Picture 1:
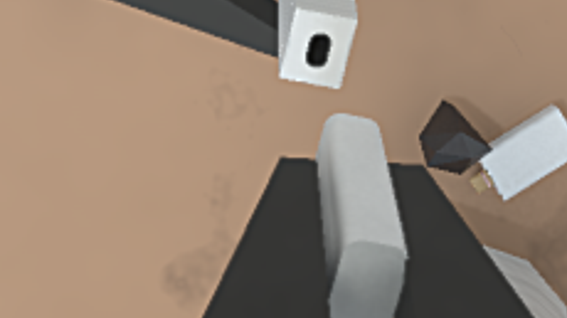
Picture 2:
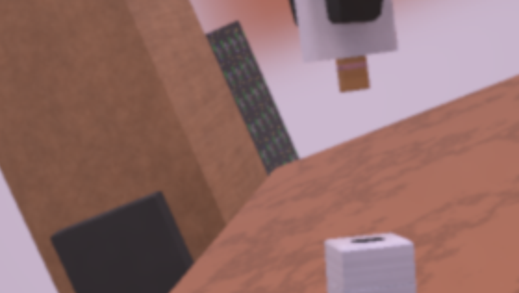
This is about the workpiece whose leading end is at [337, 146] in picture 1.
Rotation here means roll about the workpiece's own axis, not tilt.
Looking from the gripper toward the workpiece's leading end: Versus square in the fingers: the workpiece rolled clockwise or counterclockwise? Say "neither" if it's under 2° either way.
clockwise
